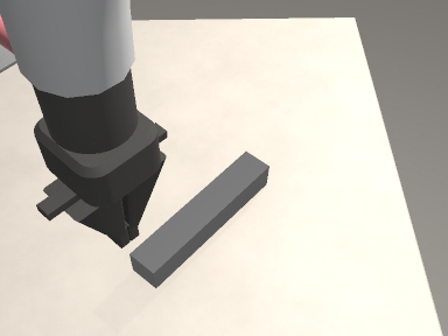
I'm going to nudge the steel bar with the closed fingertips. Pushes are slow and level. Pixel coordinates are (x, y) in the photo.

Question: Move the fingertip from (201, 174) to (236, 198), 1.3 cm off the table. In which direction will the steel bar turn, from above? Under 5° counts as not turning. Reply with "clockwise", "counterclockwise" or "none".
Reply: clockwise
